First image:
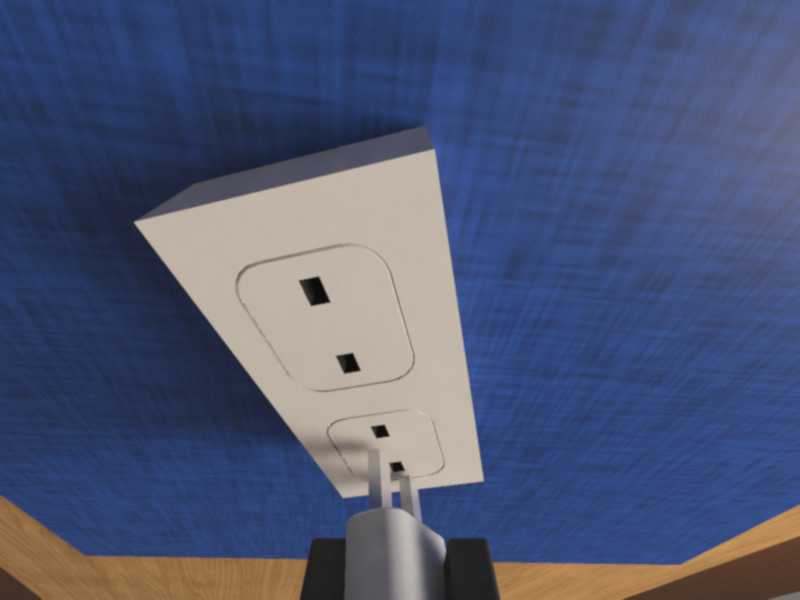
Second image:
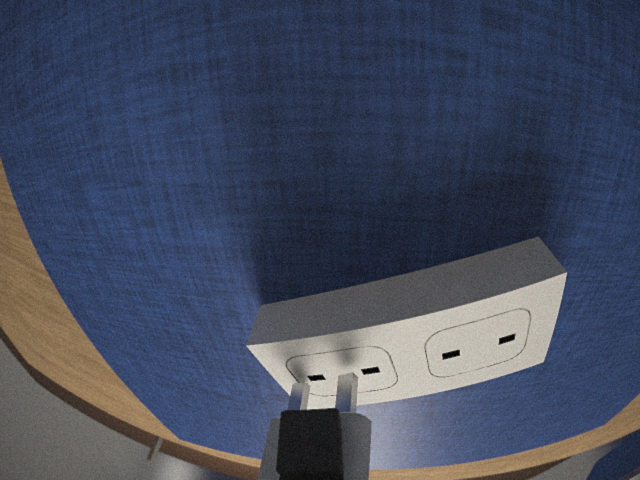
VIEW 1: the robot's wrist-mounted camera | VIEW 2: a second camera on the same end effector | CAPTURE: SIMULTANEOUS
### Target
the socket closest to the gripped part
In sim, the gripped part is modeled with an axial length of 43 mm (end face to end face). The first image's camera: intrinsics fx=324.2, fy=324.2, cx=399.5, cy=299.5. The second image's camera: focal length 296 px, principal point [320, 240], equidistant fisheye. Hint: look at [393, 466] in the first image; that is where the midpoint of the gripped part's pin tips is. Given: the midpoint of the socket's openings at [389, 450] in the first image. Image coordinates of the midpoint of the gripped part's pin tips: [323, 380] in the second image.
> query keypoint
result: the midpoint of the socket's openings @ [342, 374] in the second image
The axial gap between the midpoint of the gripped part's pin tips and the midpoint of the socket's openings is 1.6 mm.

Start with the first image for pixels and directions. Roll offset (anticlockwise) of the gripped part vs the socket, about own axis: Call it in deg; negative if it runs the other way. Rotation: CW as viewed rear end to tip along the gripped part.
13
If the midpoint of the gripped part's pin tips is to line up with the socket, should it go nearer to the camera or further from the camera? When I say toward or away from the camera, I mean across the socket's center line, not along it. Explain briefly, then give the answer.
The first image: tip at [393, 466], socket at [389, 450]
The second image: tip at [323, 380], socket at [342, 374]
Let g be the gap along the axis, d the offset away from the first image's camera, and s the offset to the right in the first image
s ≈ 1.6 mm
In the first image it looks 4.9 mm out along the axis: 0.88 g + 0.48 d = 4.9
In the second image it looks -7.2 mm across the axis (right is positive): -0.99 d + 0.11 s = -7.2
Solving: g = 1.5 mm, d = 7.5 mm
Answer: Nearer
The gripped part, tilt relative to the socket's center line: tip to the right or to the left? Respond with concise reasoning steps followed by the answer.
Tip at [393, 466]
30 mm back along its center line: [403, 586]
If it were straight, that would be at [394, 585]
The difference has a component of 9.6 px to the right
At about 3.92 px/mm, that's 9.6 / 3.92 = 2.4 mm
Its rear end leans asin(2.4 / 30) = 5° that way, so its tip points to the left
Answer: Left
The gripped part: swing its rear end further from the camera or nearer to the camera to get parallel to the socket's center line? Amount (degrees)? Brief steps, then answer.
If it were straight, the gripped part would be seen about 64° from end-on
It's seen about 65° from end-on
Its rear end leans 65 - 64 = 1° further from the camera, so its tip points nearer to the camera
Answer: Nearer, 1°
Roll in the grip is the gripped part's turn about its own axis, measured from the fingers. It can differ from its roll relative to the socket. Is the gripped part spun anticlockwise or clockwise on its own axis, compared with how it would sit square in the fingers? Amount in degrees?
Anticlockwise, 25°
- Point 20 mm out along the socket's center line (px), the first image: [388, 522]
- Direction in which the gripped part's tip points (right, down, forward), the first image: [-0.10, -0.62, 0.78]
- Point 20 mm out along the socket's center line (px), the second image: [339, 421]
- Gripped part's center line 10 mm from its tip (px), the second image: [320, 402]
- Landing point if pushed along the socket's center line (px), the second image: [324, 376]
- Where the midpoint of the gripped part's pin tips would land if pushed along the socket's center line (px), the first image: [393, 462]
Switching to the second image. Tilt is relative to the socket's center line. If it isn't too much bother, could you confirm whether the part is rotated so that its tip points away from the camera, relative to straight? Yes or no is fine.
No
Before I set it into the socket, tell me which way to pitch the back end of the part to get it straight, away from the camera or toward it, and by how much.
Toward the camera by 5°
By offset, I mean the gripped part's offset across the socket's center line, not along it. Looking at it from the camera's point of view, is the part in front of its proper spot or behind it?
behind
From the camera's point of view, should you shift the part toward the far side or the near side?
The near side
